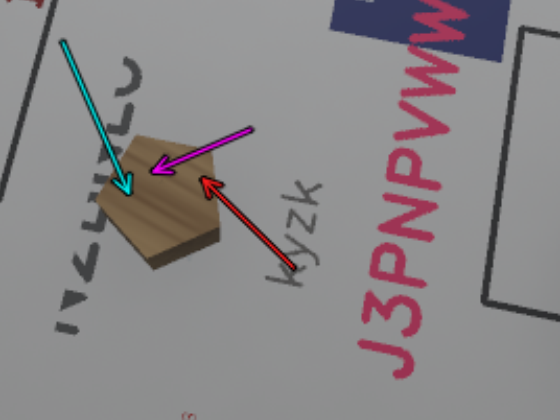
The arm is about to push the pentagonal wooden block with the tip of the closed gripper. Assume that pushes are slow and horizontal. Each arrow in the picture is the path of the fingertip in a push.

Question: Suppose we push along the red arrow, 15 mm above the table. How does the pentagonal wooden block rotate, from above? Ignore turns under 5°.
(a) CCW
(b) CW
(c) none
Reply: a
